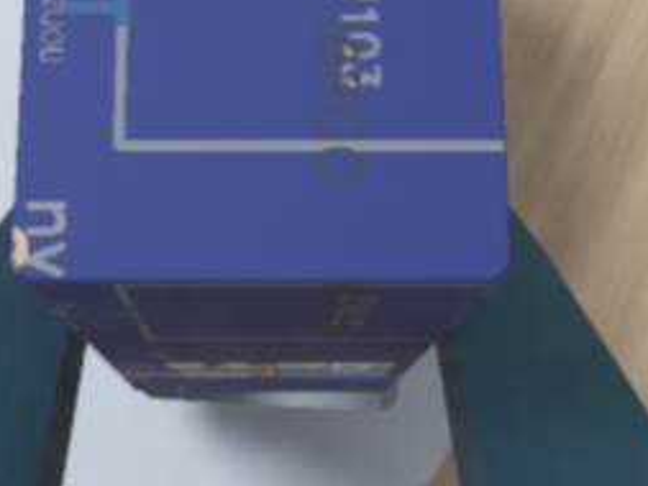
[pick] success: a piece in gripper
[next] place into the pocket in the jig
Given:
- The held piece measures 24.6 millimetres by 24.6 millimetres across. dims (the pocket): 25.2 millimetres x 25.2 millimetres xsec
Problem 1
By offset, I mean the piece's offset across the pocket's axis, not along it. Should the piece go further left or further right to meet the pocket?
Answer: right

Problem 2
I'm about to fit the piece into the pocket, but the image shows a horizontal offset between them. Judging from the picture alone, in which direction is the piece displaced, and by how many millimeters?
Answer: Left, 1 mm.

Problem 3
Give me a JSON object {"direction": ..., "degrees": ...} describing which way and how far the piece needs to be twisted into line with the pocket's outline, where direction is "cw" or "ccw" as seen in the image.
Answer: {"direction": "cw", "degrees": 3}

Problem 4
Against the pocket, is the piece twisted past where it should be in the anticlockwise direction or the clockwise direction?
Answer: anticlockwise
